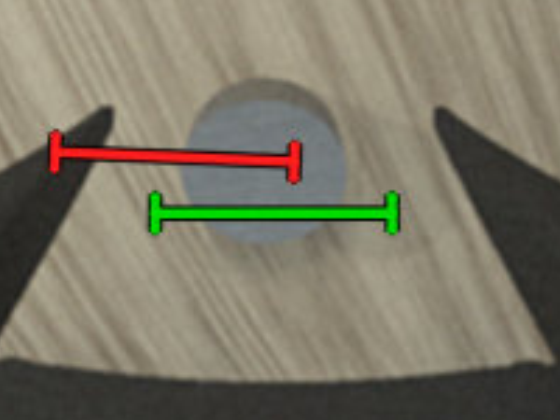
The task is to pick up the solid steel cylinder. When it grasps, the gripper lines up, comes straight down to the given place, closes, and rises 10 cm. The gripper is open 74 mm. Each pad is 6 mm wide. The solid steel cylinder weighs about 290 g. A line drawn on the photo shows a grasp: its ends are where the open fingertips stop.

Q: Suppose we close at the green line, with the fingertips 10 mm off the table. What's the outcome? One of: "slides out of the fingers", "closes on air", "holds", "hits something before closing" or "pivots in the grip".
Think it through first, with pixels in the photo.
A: Open fingertips: [155, 213] and [392, 213]
Way in: clear.
The fingers overlap it by 12 mm from their tips.
They meet a corner or a slope.
That's too steep for friction to hold.
Answer: slides out of the fingers
